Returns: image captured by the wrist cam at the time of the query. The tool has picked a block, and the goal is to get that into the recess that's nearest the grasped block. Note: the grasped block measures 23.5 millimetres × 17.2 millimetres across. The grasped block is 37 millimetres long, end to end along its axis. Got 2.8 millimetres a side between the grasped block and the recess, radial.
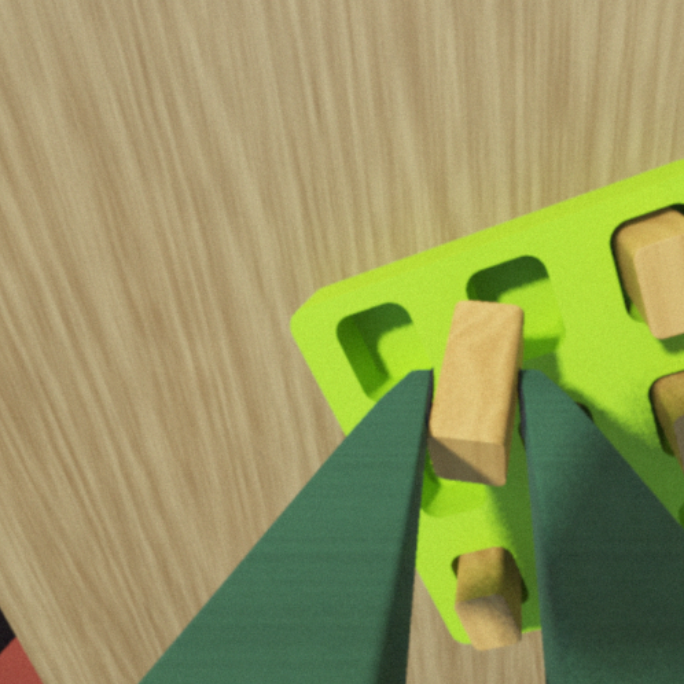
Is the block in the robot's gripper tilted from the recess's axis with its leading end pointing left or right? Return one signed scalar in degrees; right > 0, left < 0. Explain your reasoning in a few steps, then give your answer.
Leading end at (490, 331)
30 mm back along its center line: (472, 434)
If it were straight, that would be at (486, 382)
The difference has a component of 13.8 px left
At about 4.49 px/mm, that's 13.8 / 4.49 = 3.1 mm
Its tail end leans asin(3.1 / 30) = 6° that way, so its leading end points right
So: +6
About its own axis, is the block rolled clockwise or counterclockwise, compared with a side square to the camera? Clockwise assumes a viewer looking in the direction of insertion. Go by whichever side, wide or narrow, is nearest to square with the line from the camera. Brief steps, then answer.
Across its leading end, its midline runs from (458, 329) to (524, 334)
Square to the camera, that would run from (458, 326) to (523, 337)
So it's rolled about 8° counterclockwise
So: counterclockwise
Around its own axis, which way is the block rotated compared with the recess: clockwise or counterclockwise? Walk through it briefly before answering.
Across its leading end, its midline runs from (458, 329) to (524, 334)
Matched to the recess, that would run from (460, 336) to (522, 327)
So it's rolled about 20° clockwise
So: clockwise
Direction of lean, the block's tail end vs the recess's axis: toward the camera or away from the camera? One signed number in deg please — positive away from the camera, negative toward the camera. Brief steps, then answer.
If it were straight, the block would be seen about 21° from end-on
It's seen about 53° from end-on
Its tail end leans 53 - 21 = 32° away from the camera, so its leading end points toward the camera
So: +32
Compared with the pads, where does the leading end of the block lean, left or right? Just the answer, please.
right
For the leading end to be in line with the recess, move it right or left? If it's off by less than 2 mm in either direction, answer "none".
right
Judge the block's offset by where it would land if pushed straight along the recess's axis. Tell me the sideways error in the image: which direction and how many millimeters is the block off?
Left, 6.7 mm
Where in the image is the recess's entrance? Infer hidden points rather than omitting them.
(516, 312)
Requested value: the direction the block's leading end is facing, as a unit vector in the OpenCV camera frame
[0.15, -0.85, 0.51]
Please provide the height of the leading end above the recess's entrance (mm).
13.0 mm
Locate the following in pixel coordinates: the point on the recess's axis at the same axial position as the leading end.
(516, 329)
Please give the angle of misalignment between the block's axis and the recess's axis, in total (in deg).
32°
